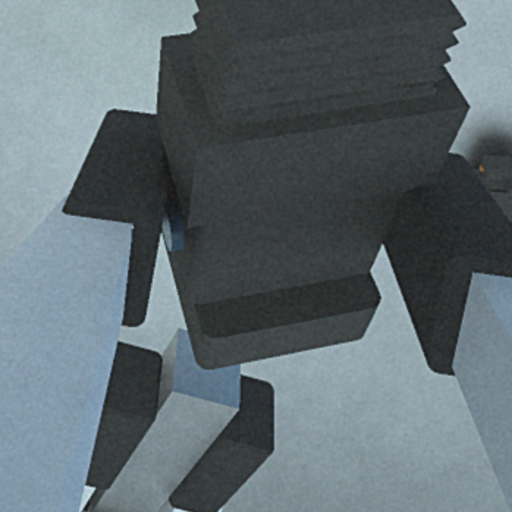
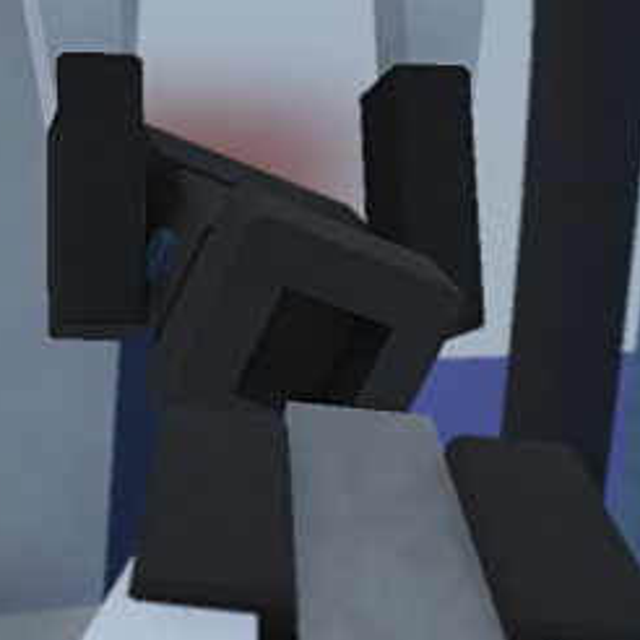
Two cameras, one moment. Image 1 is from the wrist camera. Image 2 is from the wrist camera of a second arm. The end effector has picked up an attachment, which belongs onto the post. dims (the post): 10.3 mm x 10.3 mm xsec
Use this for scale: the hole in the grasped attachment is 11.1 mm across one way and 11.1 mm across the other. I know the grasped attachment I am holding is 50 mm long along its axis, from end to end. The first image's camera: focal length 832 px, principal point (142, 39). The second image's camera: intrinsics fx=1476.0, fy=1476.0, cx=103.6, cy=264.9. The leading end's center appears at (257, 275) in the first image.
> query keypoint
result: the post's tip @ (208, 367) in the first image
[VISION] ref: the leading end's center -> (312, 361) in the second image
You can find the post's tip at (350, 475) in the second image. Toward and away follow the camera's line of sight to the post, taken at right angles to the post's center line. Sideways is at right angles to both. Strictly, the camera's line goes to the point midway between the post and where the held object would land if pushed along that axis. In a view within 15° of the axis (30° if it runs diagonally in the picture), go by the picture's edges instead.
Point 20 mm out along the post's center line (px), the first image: (257, 297)
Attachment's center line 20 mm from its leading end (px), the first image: (280, 186)
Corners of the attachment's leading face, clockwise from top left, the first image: (157, 218), (307, 193), (369, 339), (198, 373)
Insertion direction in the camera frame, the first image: [-0.28, 0.72, 0.63]
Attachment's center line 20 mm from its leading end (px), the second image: (260, 281)
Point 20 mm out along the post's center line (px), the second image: (336, 388)
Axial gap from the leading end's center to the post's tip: 25.3 mm
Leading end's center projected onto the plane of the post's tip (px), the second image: (323, 465)
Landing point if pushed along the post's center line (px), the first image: (195, 367)
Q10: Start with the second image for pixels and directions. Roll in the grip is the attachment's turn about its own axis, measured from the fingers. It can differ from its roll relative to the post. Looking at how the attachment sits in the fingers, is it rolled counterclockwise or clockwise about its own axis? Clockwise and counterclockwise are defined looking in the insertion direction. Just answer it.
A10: Counterclockwise
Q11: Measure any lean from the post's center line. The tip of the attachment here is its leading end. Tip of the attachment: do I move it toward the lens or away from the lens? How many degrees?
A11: Toward the lens, 9°
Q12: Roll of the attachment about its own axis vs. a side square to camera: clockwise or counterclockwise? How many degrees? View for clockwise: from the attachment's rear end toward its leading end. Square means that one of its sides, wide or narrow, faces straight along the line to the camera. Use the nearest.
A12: Clockwise, 34 deg
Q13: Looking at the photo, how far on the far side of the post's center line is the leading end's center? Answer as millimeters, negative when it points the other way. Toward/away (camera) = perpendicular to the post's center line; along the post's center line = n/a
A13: -1.0
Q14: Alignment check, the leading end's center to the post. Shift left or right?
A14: Right
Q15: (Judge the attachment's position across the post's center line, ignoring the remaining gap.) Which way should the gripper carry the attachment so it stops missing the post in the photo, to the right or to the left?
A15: It should carry it to the right.
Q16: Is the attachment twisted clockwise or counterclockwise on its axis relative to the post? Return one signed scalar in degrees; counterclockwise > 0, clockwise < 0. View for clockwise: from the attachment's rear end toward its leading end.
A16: +20
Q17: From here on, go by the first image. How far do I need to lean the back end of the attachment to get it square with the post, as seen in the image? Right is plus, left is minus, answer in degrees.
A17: 10°
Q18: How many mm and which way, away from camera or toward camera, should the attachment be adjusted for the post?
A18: 1.4 mm away from the camera.
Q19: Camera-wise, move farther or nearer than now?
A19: Farther
